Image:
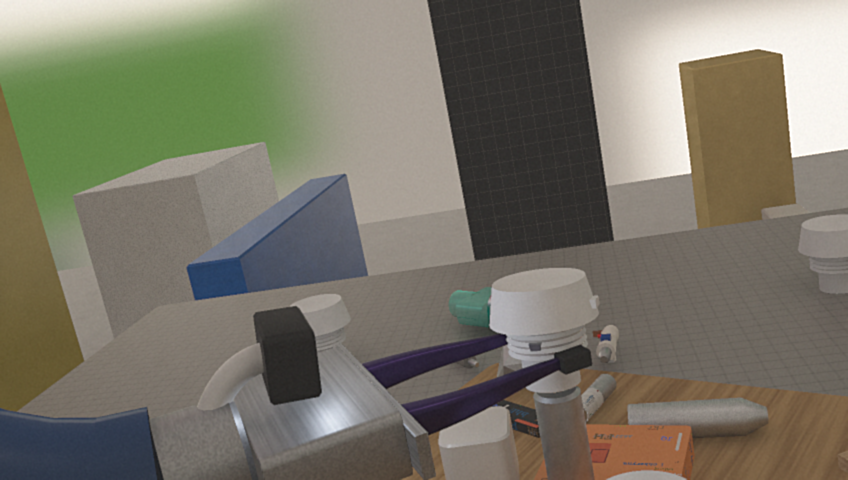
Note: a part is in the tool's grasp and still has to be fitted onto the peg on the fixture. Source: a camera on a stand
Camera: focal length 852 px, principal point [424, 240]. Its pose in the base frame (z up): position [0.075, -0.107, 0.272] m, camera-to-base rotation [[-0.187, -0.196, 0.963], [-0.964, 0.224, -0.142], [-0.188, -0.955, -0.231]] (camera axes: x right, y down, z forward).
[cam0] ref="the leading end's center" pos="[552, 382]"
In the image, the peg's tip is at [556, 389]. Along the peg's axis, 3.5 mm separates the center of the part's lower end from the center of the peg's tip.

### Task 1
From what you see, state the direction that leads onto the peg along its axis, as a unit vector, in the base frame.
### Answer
[0.00, 0.00, -1.00]
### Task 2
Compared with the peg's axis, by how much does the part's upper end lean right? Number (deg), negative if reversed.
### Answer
1
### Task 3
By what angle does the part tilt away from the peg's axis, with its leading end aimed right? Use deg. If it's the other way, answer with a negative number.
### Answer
-1
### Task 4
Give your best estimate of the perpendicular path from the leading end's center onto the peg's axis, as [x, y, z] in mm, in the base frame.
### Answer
[-1.8, -0.8, 0.0]
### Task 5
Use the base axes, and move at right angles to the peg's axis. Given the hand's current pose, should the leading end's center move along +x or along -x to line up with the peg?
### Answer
-x
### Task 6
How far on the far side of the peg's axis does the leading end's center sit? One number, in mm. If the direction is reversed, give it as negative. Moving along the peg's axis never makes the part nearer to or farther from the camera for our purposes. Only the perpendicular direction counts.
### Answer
1.5
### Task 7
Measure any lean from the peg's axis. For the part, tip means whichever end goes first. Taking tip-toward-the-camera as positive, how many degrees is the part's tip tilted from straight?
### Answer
4 degrees
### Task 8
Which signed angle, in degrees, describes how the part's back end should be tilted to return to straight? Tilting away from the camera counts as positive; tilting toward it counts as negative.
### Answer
-4°
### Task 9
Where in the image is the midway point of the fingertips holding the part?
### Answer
[560, 340]
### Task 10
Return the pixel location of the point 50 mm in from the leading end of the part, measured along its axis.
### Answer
[540, 293]
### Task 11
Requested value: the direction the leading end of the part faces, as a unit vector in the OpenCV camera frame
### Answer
[0.16, 0.97, 0.16]
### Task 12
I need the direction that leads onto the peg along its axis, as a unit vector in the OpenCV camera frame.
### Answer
[0.19, 0.95, 0.23]
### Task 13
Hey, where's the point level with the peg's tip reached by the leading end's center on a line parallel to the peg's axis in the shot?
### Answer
[553, 388]
